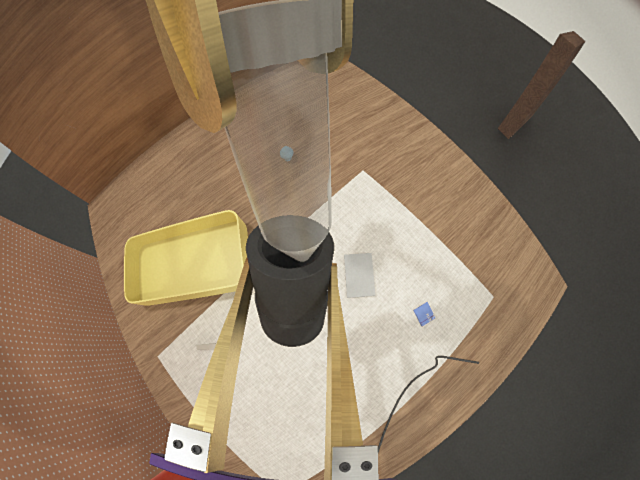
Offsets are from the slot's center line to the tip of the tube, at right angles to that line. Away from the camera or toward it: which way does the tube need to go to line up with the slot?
away

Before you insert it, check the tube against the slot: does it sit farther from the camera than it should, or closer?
Closer

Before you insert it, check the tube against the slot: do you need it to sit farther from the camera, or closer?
Farther

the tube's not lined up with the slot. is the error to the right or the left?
to the right

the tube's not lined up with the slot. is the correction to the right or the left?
to the left

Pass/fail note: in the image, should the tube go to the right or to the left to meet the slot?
To the left

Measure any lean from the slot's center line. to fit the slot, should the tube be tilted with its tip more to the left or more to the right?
left

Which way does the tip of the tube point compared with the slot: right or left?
Right

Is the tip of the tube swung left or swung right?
It's swung right.

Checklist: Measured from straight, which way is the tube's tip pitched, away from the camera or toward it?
The tip is pitched 10° away from the camera.
